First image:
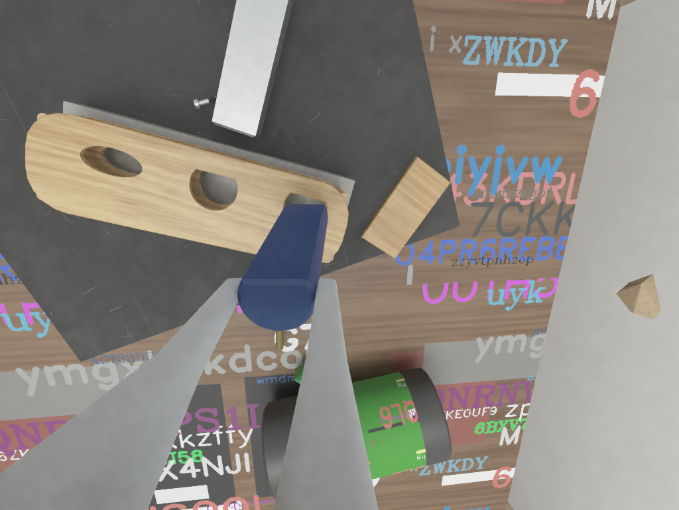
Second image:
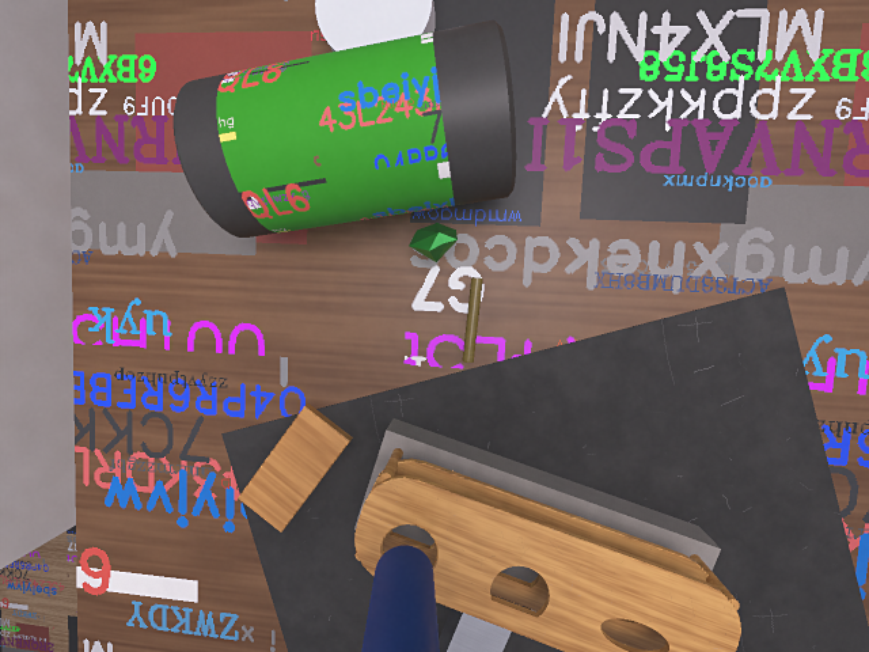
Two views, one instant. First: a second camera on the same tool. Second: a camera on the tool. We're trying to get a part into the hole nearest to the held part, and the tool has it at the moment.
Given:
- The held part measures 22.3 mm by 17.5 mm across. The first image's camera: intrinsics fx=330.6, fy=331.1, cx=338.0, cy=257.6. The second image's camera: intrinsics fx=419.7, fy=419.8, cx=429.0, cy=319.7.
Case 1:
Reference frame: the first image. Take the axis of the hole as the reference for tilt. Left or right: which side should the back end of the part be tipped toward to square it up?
Right
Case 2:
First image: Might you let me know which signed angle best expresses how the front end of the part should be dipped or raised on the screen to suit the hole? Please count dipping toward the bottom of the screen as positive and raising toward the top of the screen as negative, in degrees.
+6°
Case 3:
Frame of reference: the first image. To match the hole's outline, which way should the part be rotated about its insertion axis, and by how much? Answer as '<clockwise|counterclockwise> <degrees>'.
clockwise 16
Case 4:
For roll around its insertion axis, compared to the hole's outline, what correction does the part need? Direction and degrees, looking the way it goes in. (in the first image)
Clockwise 16°
